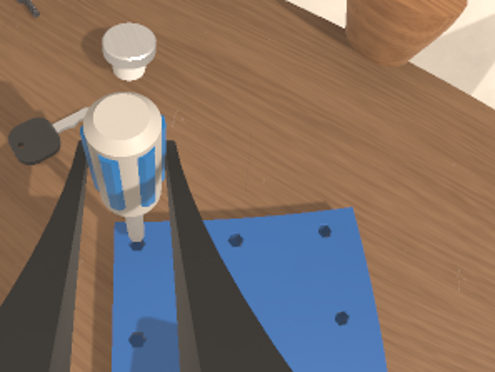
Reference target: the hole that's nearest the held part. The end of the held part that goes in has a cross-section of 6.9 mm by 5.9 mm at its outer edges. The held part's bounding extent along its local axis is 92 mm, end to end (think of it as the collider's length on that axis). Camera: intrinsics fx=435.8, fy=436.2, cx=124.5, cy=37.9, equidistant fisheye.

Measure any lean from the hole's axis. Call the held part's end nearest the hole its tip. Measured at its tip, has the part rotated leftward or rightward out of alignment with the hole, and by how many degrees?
Rightward, 4°

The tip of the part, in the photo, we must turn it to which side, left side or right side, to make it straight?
left

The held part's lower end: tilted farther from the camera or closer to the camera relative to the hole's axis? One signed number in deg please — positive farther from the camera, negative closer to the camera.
1

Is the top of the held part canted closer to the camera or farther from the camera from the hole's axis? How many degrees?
closer, 1 degree

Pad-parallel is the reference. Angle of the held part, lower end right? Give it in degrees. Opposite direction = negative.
4

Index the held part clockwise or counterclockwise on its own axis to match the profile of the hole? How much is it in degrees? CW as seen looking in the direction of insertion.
Can't tell exactly from this view: somewhere between 18 degrees clockwise and 10 degrees counterclockwise. A closer look or another angle would help.

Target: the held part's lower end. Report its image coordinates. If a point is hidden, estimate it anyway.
(136, 235)

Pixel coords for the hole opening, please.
(136, 243)

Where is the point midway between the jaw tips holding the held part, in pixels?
(126, 145)

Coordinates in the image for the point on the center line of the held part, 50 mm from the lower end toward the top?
(130, 187)

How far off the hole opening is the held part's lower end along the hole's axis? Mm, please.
8.0 mm

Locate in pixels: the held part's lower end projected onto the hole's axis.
(137, 237)

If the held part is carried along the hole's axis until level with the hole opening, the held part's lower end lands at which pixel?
(136, 241)
